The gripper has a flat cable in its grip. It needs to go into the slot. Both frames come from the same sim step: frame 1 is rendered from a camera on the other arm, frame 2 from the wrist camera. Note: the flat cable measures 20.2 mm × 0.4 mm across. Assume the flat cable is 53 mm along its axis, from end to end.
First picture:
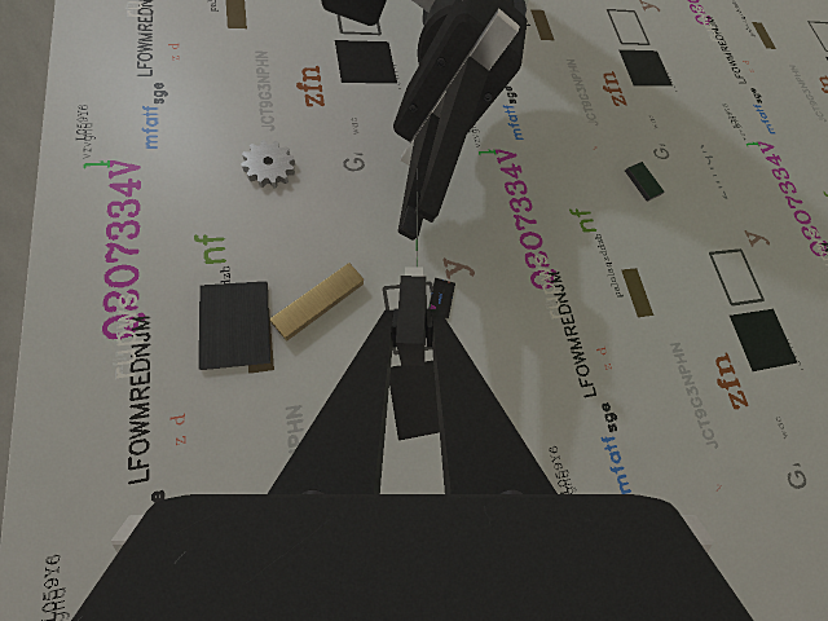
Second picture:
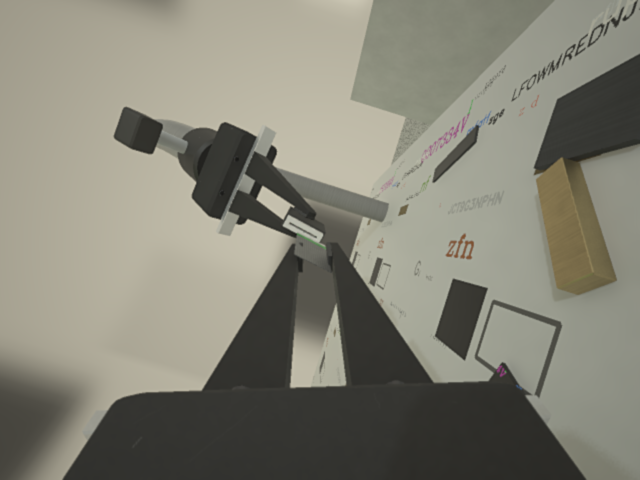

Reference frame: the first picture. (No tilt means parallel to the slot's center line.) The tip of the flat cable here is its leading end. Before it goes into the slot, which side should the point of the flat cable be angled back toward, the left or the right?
It should be angled back toward the left.
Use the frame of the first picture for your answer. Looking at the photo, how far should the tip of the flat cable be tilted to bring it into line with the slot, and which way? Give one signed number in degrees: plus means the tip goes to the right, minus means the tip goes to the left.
-2°
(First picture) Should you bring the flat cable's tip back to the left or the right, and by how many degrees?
The left, 2°
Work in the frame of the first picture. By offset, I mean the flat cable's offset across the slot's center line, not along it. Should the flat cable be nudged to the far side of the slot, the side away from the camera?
No
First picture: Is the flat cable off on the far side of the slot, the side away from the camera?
Yes
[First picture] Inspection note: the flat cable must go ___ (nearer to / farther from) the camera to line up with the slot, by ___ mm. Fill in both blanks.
Nearer to, 6 mm
